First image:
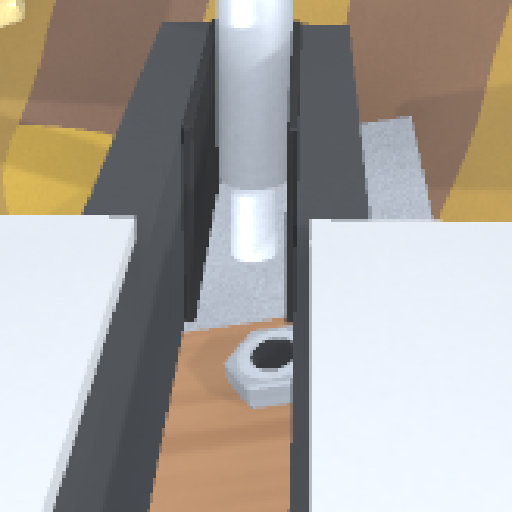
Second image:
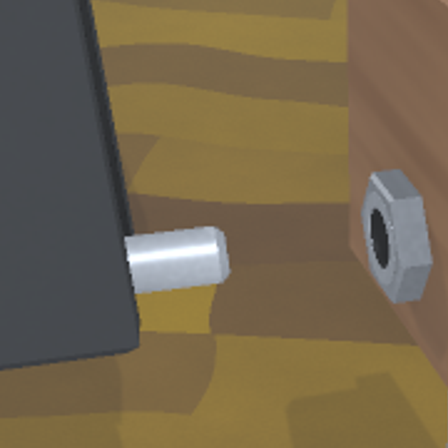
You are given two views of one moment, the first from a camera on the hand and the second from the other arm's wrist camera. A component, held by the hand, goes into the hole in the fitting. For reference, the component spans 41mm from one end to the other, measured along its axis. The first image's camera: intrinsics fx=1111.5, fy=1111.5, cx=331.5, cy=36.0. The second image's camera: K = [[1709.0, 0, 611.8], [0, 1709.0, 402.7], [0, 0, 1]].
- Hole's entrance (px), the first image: [273, 354]
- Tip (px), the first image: [253, 256]
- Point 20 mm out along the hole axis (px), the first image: [244, 222]
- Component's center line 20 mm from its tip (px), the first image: [254, 103]
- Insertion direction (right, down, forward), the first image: [0.16, 0.91, 0.39]
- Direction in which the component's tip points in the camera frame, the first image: [-0.03, 0.95, 0.31]
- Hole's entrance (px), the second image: [379, 238]
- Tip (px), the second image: [227, 253]
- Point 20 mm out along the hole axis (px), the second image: [179, 266]
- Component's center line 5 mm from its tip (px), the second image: [174, 259]
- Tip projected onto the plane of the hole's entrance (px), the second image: [378, 232]
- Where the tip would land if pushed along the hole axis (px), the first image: [276, 356]
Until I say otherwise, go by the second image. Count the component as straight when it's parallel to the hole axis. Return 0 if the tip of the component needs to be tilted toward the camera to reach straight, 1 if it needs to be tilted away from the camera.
1
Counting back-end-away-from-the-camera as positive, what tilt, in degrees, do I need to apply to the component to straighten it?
-12 degrees
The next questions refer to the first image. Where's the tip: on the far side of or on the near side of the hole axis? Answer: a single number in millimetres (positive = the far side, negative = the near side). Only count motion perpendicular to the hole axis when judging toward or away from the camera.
-1
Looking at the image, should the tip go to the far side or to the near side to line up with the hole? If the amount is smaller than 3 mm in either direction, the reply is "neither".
neither
